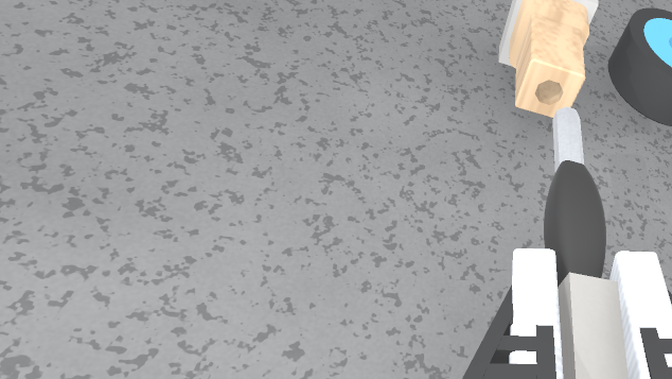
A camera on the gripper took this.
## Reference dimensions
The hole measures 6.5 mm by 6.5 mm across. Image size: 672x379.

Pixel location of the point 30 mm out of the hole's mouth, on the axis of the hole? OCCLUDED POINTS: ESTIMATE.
x=551, y=186
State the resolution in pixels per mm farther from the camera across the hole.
3.6
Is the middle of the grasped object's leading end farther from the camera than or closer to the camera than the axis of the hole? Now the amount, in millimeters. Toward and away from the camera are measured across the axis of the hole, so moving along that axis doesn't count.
0.7 mm closer
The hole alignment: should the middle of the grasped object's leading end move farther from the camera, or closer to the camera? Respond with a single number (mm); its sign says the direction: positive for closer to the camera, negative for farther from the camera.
-0.7
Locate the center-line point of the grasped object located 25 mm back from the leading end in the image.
x=571, y=198
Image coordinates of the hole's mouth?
x=549, y=92
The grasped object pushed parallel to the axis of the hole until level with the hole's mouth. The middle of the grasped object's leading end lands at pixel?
x=564, y=89
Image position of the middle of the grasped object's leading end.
x=566, y=117
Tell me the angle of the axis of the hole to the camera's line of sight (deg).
37
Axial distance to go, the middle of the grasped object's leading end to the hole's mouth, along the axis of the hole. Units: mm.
9.8 mm
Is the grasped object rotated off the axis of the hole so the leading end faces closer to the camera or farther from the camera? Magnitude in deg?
2° farther
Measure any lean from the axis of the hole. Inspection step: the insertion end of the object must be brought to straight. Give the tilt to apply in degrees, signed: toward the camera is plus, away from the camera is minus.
2°
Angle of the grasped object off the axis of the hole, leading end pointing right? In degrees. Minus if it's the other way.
-1
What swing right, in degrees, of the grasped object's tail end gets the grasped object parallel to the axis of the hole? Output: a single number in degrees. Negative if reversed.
-1
